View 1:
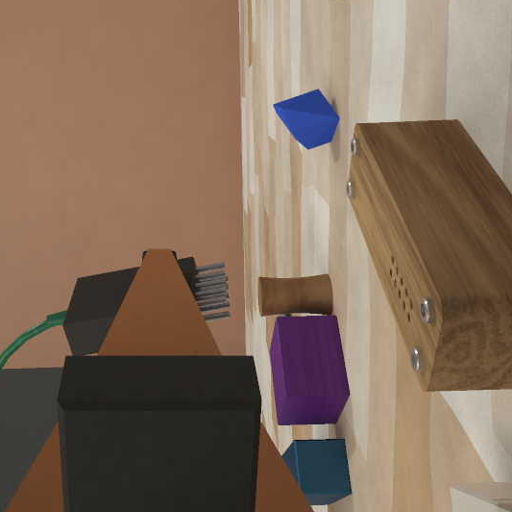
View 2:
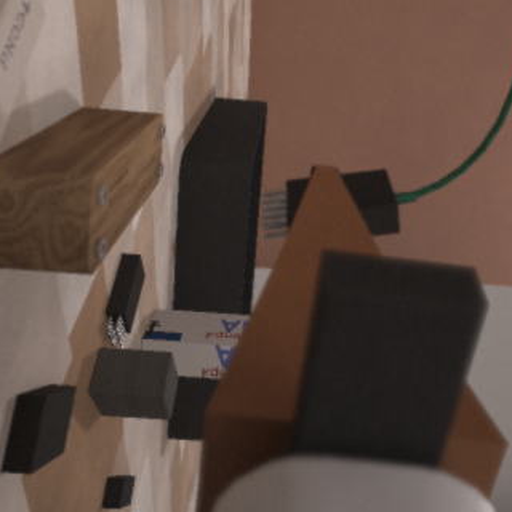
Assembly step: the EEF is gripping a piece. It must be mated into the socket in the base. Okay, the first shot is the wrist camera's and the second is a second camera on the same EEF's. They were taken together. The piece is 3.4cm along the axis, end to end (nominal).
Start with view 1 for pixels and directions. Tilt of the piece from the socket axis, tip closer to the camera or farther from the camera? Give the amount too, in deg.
Closer, 8°
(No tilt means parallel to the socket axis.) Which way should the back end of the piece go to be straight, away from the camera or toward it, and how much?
Toward the camera, 8 degrees.
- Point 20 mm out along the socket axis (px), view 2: (198, 192)
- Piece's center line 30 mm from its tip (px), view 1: (90, 313)
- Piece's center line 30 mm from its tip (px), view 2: (379, 200)
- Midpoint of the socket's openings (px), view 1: (400, 287)
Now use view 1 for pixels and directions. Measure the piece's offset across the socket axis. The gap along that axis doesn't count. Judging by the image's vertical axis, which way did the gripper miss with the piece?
Up
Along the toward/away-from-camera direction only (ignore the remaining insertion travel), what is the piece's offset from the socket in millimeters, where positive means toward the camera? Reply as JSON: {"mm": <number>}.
{"mm": 4}
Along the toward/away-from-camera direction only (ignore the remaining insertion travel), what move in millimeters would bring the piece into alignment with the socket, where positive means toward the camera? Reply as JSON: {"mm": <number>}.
{"mm": -4}
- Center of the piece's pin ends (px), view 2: (263, 214)
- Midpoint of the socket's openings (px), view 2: (119, 186)
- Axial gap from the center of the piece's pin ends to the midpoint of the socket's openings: 37 mm
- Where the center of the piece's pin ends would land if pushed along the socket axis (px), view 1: (405, 282)
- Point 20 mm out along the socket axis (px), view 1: (306, 291)
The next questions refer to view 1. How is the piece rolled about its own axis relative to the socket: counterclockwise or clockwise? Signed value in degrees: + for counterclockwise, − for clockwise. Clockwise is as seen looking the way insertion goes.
11
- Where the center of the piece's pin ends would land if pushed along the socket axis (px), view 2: (116, 203)
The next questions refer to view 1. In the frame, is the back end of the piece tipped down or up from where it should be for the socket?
down
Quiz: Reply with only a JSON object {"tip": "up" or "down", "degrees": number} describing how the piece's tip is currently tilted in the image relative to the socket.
{"tip": "up", "degrees": 8}
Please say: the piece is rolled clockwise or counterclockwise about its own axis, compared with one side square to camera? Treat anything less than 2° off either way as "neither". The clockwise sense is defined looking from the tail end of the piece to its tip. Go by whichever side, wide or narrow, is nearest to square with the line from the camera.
Clockwise
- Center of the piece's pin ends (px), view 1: (227, 288)
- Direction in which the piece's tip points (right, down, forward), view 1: [0.97, -0.20, -0.14]
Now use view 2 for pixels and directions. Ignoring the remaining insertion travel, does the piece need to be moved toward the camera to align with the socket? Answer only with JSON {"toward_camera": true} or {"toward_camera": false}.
{"toward_camera": false}
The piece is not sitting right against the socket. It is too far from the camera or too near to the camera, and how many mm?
Too near to the camera, by 1 mm.
